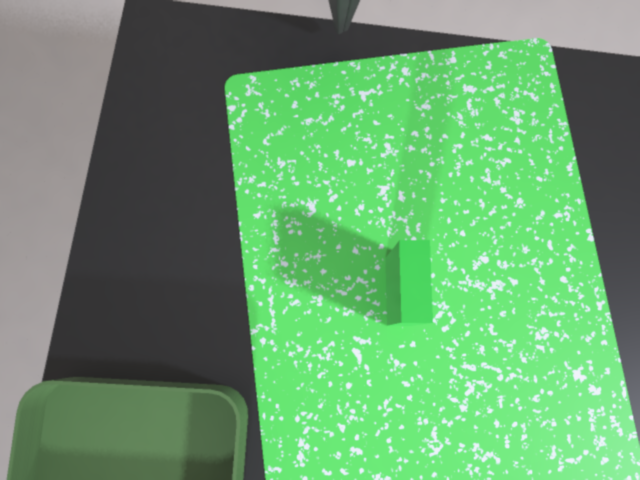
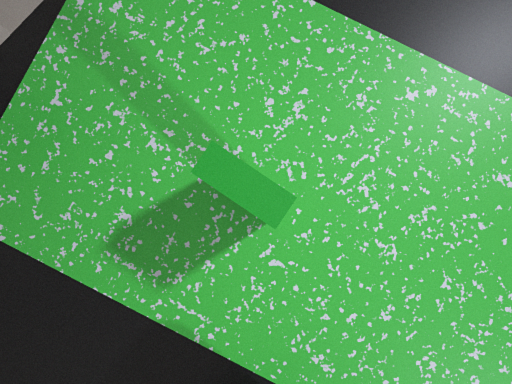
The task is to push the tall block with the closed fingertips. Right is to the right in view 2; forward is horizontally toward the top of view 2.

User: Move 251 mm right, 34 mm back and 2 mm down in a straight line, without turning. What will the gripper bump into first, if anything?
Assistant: Nothing
